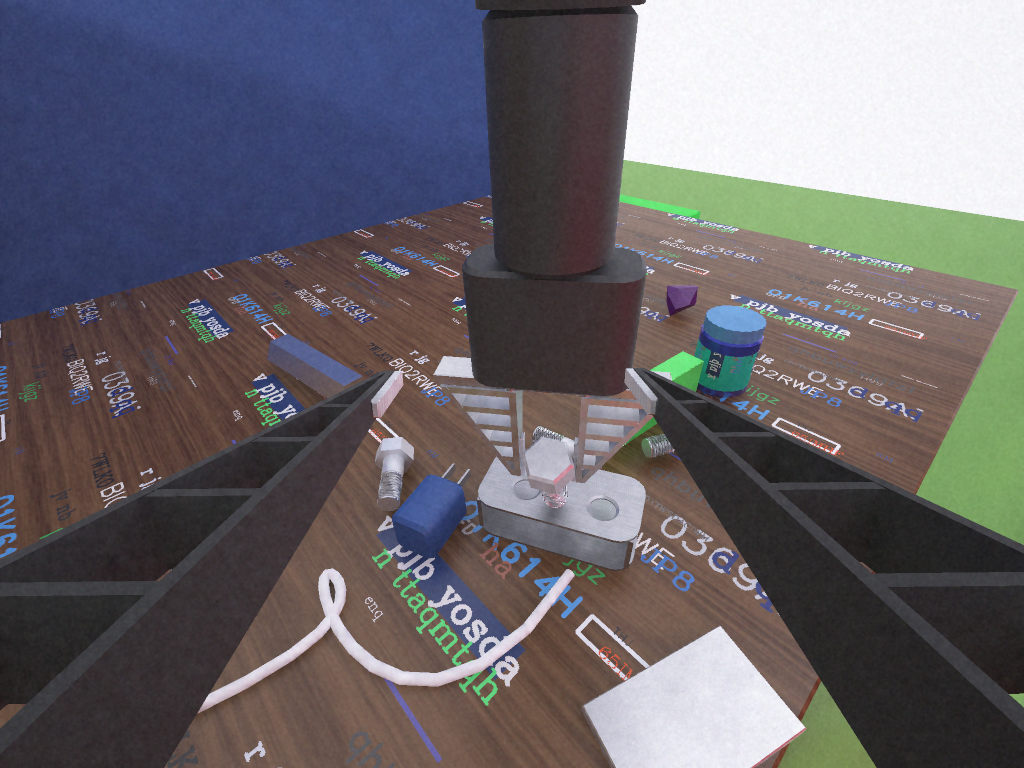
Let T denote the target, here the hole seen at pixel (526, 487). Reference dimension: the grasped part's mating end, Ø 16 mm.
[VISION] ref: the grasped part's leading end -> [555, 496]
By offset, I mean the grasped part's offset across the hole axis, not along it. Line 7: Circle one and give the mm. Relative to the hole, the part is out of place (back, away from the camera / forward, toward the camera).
Forward, toward the camera, 10 mm
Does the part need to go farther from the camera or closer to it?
Farther from the camera, by 10 mm.
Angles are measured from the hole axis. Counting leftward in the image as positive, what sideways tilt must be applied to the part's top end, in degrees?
-6°
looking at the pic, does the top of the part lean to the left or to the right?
left
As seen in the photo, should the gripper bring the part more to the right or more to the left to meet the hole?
It should bring it more to the left.
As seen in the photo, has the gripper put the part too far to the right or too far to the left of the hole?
It has put it too far to the right.
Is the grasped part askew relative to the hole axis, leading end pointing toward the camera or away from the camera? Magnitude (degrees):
away, 20°
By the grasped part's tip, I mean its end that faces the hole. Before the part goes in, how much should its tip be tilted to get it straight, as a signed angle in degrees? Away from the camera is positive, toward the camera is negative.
-20°
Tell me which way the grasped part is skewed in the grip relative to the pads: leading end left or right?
right
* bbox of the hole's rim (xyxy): [513, 478, 539, 497]
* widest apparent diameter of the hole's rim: 26 px
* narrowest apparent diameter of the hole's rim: 20 px
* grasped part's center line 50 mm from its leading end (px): [548, 462]
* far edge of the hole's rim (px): [526, 478]
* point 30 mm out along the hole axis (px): [525, 454]
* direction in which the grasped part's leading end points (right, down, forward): [0.15, 0.54, 0.83]
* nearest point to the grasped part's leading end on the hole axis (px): [526, 482]
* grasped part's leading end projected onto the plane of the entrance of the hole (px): [554, 501]
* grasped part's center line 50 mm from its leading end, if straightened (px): [557, 436]
